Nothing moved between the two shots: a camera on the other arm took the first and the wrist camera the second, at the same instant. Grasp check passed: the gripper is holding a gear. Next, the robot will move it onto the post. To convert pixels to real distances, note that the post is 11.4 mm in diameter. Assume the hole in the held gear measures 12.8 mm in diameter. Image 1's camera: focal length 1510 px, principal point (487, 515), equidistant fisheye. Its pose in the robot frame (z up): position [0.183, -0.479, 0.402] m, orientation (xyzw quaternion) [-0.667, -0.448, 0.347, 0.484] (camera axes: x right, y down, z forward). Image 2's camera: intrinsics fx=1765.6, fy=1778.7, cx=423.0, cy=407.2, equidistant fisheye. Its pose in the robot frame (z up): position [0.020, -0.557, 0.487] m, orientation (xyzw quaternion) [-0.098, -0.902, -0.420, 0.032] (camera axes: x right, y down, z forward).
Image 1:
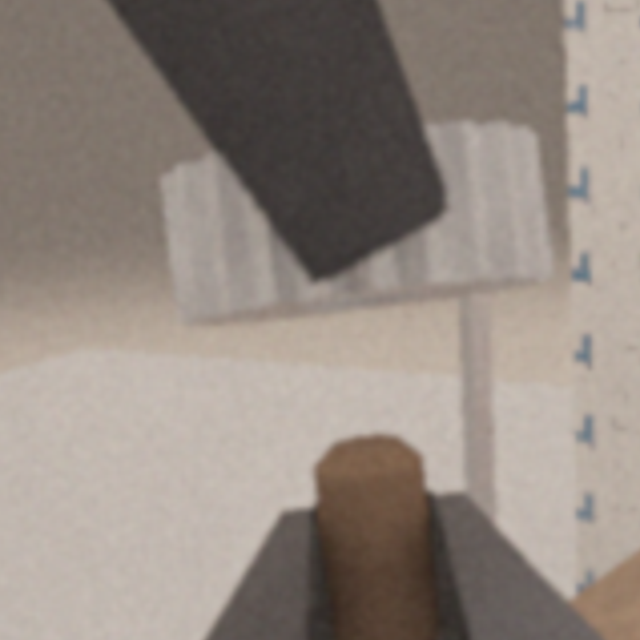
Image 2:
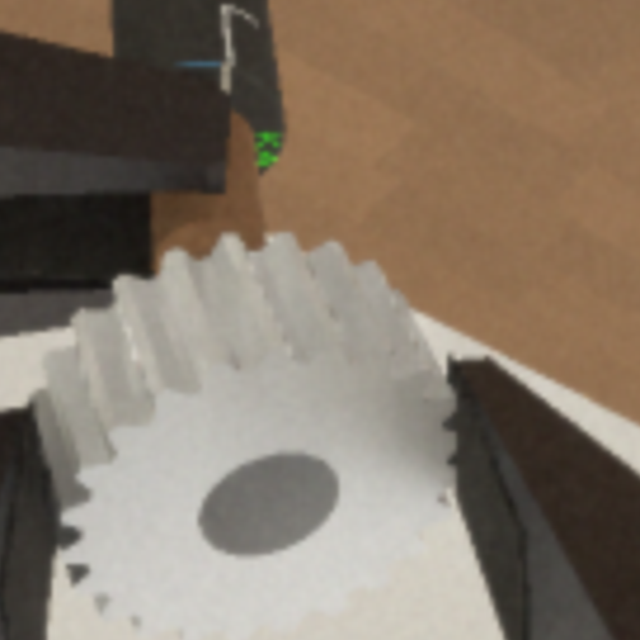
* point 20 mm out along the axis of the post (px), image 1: (345, 245)
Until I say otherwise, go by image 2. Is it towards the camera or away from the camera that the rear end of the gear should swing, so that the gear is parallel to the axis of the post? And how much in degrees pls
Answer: 0°
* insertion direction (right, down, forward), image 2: [-0.15, -0.71, 0.68]
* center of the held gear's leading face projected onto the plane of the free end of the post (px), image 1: (380, 440)
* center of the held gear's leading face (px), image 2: (224, 393)
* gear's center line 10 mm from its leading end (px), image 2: (255, 470)
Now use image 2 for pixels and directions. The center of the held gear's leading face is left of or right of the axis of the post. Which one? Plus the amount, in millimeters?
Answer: 0.1 mm right
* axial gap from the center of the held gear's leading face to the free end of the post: 14.2 mm
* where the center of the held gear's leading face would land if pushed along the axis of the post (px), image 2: (214, 289)
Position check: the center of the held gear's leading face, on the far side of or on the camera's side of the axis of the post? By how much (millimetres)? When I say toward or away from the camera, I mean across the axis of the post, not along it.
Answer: 1.5 mm to the far side
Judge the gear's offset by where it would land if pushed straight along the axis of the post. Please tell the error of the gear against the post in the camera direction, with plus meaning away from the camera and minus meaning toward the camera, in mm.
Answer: +1.5 mm
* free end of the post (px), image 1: (365, 442)
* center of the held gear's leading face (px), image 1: (365, 301)
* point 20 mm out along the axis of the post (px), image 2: (227, 427)
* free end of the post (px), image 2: (213, 278)
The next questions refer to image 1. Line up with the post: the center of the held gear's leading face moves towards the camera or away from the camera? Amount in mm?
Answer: 0.2 mm towards
